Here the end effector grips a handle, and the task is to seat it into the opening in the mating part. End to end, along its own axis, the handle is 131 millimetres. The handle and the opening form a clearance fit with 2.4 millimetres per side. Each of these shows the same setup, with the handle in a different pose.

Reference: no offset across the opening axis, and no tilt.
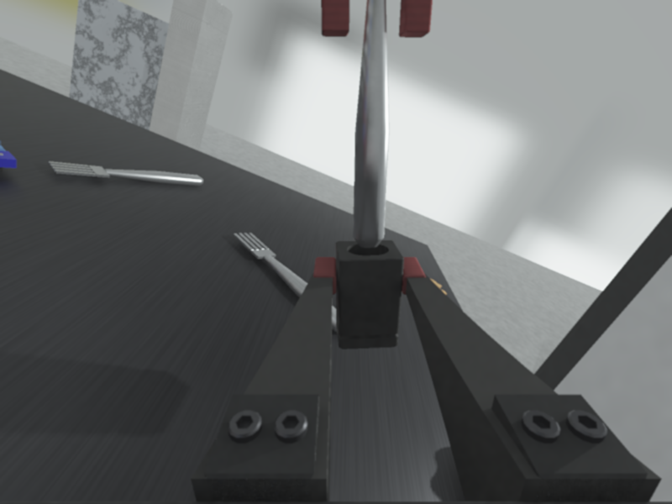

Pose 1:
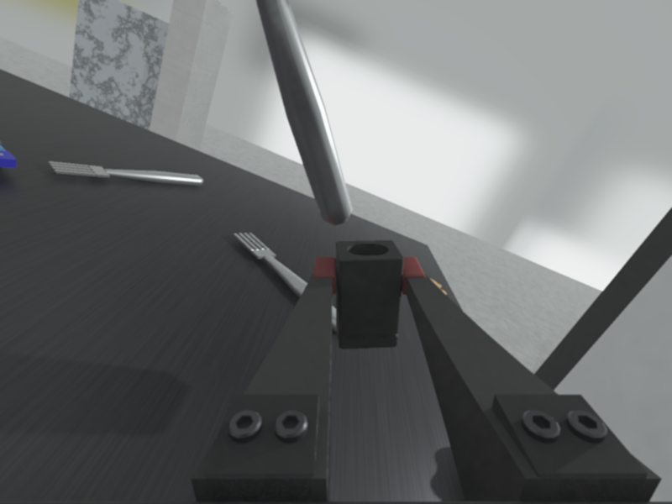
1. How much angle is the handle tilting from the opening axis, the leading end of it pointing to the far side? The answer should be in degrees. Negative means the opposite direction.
+23

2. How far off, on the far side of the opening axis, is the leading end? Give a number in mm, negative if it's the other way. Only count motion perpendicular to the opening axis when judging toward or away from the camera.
-1.5

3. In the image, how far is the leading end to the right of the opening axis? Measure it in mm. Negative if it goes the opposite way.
-12.6

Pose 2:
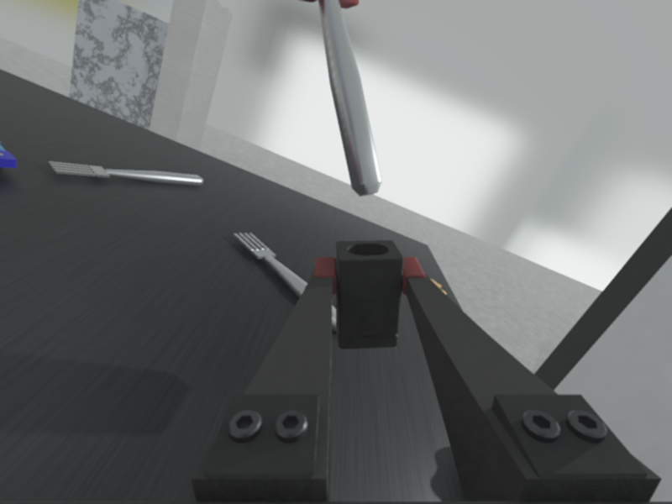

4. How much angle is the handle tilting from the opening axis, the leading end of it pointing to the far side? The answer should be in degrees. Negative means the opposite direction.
-16

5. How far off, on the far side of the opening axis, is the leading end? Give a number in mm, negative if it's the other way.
+1.9

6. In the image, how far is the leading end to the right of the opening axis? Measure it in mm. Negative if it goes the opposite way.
-0.4

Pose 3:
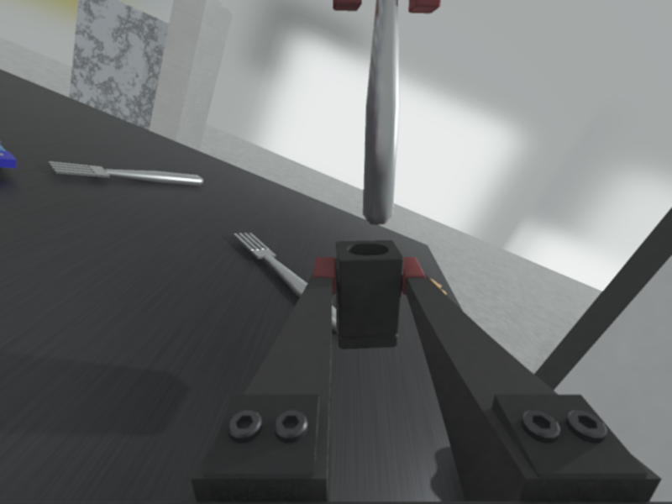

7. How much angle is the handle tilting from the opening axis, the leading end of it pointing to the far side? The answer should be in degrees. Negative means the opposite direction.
0

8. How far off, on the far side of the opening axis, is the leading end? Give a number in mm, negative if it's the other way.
+4.9

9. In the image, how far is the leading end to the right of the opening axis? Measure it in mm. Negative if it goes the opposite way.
+3.6

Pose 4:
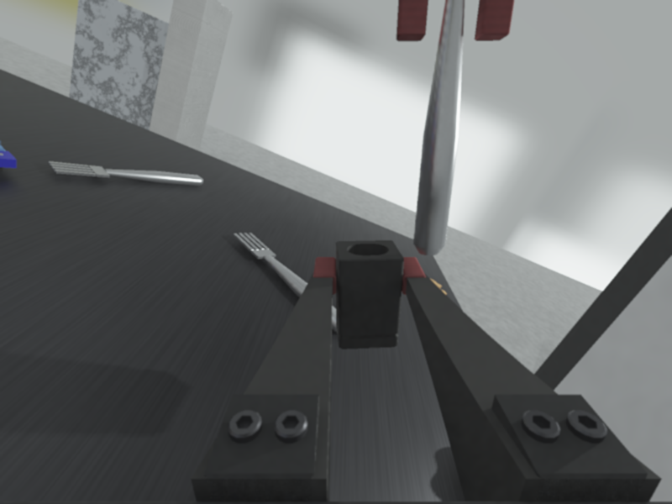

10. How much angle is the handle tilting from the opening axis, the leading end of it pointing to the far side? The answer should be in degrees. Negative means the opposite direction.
-2

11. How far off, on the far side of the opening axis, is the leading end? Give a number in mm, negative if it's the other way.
-0.4

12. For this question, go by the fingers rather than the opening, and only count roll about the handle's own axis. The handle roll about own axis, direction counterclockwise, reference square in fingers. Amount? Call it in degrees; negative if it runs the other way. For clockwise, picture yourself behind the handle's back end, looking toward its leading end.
+10

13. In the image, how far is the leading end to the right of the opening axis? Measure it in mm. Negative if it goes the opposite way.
+25.4

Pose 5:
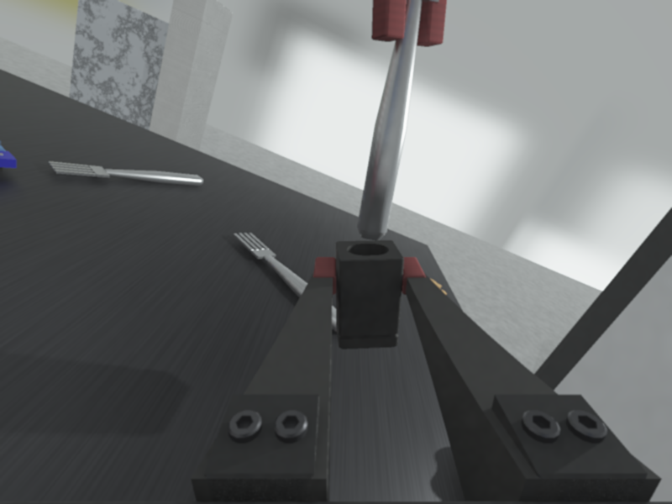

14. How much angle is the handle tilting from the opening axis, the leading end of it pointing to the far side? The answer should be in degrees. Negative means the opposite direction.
-8

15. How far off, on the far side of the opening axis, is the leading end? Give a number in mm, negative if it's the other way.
+4.2

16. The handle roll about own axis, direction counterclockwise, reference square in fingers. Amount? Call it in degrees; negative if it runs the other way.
-30

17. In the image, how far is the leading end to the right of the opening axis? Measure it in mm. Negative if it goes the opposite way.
+0.8

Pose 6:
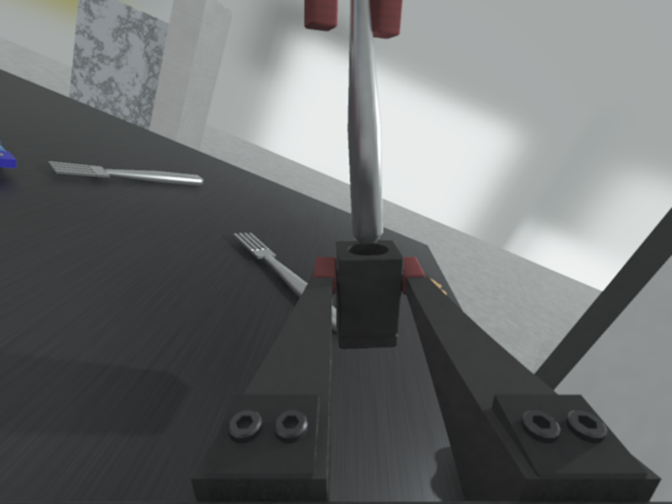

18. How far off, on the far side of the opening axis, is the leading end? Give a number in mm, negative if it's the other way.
+1.9

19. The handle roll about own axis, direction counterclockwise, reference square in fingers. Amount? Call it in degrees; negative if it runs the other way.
-19

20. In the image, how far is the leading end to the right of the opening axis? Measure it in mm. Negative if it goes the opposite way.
-0.2

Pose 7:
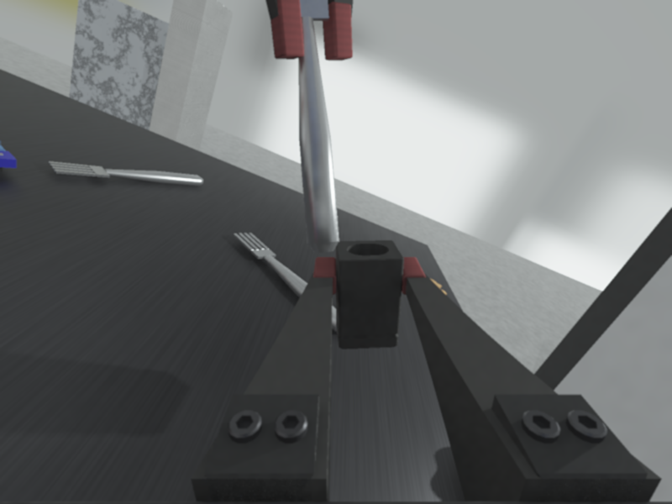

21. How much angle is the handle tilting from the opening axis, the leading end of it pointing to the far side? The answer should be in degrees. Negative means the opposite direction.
-17

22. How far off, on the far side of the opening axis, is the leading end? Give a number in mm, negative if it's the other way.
-6.1

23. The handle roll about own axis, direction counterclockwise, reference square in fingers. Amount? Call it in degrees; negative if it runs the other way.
-26

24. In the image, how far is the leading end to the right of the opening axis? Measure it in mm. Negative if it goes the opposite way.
-18.8
